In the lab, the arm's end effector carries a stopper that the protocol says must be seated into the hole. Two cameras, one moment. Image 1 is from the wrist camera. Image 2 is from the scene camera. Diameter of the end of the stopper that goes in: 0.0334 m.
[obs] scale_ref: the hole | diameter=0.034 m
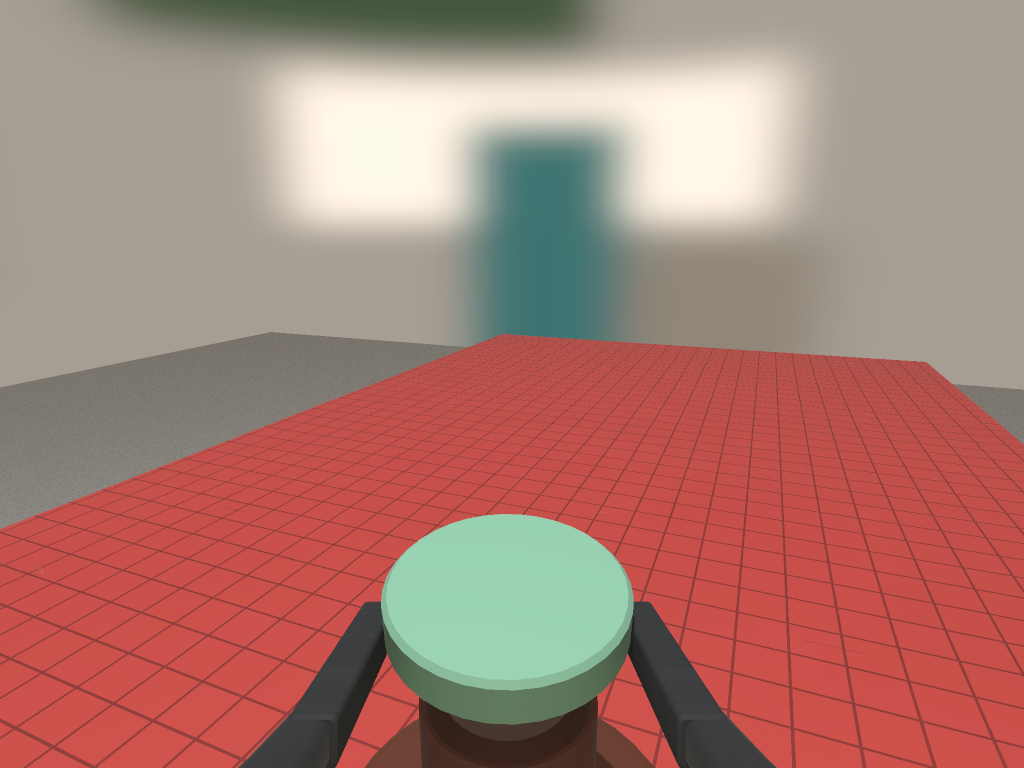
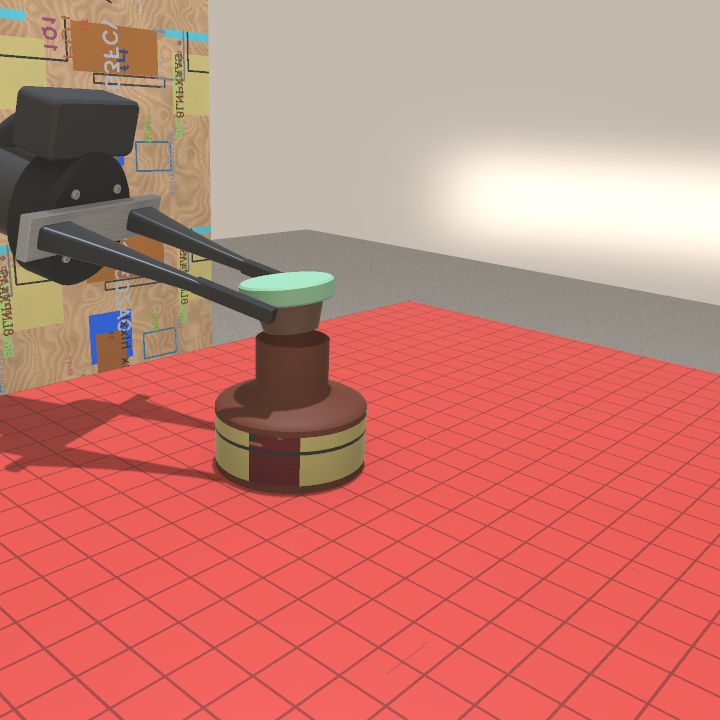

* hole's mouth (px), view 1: [508, 693]
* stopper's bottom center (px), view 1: [507, 679]
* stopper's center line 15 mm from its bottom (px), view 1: [507, 621]
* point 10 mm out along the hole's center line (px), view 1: [508, 651]
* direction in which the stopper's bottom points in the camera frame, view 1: [0.00, 0.93, 0.37]
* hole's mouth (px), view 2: [292, 337]
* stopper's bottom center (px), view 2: [291, 328]
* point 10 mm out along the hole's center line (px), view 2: [293, 317]
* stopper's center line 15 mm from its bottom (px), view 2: [288, 298]
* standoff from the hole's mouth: 4.4 mm
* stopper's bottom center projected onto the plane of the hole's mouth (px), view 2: [291, 336]
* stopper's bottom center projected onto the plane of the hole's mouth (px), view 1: [507, 697]
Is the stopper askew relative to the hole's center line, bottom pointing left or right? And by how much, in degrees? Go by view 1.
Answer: 0 degrees
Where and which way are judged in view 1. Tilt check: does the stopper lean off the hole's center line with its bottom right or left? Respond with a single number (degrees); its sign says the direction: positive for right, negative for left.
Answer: 0
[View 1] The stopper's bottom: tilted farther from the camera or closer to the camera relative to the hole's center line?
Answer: farther
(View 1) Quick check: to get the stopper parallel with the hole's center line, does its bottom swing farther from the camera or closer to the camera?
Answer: closer
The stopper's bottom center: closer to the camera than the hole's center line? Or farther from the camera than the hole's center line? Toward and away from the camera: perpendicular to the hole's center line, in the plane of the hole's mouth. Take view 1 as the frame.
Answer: closer
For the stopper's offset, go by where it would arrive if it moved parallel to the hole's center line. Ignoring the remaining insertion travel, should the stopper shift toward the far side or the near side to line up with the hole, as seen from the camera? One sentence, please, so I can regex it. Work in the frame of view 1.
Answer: It should shift toward the far side.
